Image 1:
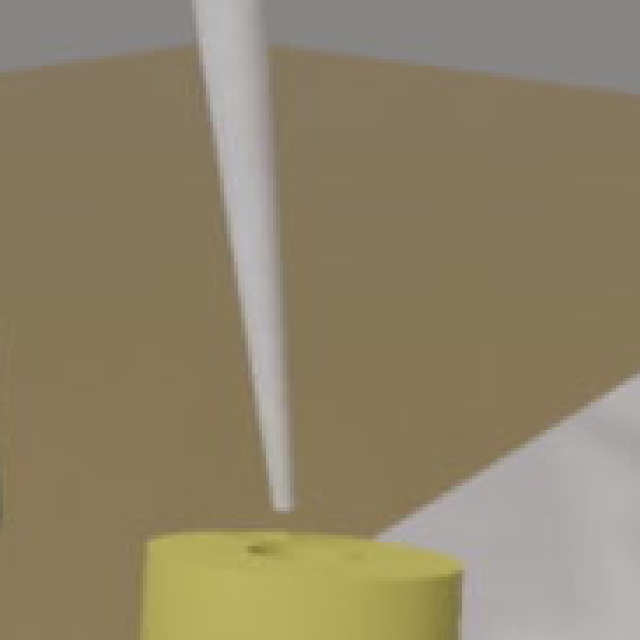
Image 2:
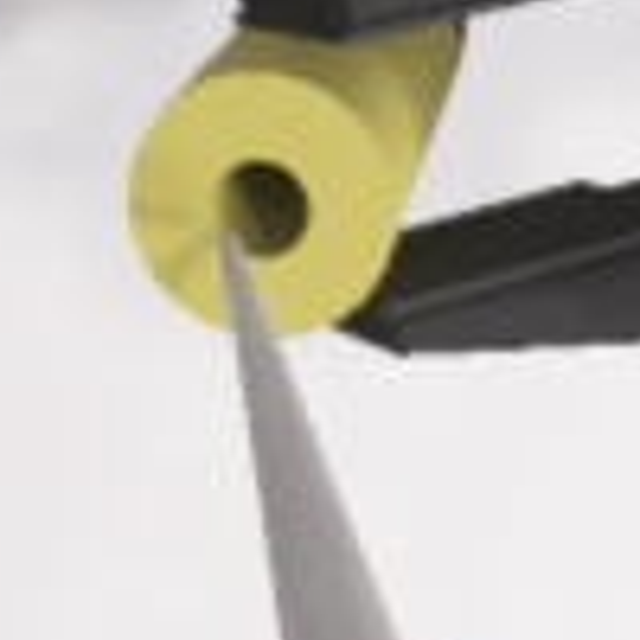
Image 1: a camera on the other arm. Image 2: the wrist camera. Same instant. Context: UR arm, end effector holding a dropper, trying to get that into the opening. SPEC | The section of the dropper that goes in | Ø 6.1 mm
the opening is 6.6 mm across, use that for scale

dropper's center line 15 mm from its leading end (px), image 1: [256, 251]
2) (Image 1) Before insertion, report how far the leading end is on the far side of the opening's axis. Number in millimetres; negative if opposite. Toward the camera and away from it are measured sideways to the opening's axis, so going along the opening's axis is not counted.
1.9
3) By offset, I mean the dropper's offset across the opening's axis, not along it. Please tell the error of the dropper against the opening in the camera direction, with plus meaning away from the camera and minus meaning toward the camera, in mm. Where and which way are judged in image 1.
+1.9 mm
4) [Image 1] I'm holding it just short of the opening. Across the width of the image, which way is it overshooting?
To the left.
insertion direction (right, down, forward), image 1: [-0.06, 1.00, -0.05]
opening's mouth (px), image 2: [260, 209]
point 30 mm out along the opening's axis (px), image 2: [172, 354]
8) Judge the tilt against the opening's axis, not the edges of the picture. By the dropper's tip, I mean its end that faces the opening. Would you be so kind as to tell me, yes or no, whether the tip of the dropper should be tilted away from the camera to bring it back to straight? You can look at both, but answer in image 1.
No
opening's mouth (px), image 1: [304, 552]
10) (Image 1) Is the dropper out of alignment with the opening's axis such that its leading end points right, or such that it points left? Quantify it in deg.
8.9° right
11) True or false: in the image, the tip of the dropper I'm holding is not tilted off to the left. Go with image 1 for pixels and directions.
True
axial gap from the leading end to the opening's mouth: 2.3 mm
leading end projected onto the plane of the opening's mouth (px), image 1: [282, 546]
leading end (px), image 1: [284, 506]
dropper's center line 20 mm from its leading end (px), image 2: [266, 380]
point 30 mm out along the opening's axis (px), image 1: [334, 26]
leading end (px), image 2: [227, 237]
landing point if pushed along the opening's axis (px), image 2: [233, 228]
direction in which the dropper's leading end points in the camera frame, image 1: [0.11, 0.97, 0.21]
